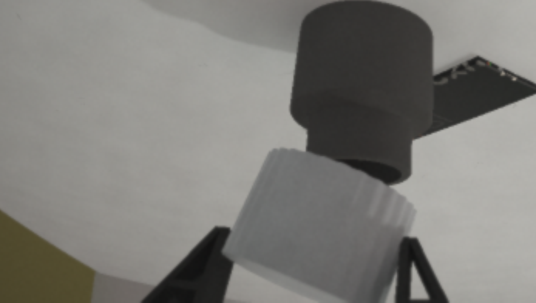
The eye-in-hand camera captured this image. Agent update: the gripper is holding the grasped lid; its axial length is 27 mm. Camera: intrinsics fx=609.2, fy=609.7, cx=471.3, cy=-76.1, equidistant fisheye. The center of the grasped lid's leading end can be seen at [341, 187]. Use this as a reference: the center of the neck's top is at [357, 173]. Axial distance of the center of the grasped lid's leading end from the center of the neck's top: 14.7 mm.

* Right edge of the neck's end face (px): [409, 176]
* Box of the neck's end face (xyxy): [306, 156, 409, 187]
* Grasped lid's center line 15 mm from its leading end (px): [318, 242]
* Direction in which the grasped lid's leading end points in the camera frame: [0.27, -0.69, 0.67]
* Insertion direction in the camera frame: [-0.03, -0.76, 0.65]
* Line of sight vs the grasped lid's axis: 75 deg
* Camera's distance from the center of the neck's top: 18.9 cm
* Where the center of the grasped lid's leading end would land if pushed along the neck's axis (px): [345, 131]
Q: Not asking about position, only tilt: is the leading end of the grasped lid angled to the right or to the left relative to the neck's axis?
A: Right
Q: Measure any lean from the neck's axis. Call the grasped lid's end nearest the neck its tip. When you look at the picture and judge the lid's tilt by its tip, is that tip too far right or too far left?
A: The tip is too far right.
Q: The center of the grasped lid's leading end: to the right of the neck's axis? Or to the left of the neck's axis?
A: Left
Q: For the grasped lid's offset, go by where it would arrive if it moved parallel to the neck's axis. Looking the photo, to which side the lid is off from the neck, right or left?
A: Left
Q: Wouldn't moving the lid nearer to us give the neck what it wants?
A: No
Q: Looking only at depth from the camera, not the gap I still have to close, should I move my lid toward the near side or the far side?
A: Toward the far side.
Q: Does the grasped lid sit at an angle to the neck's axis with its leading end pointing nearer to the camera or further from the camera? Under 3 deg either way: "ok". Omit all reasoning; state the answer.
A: ok
